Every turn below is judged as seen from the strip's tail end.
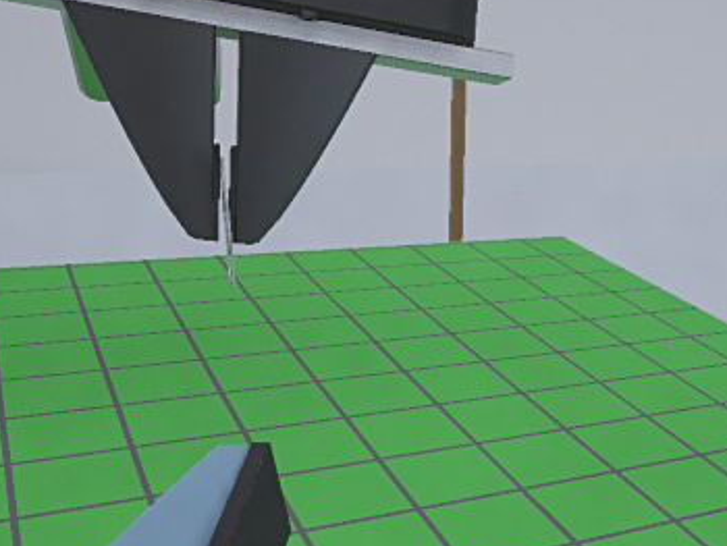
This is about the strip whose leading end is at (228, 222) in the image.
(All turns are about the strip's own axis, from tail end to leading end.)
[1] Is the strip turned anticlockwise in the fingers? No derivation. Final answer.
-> No

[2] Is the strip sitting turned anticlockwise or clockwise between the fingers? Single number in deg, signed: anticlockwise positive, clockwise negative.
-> -6
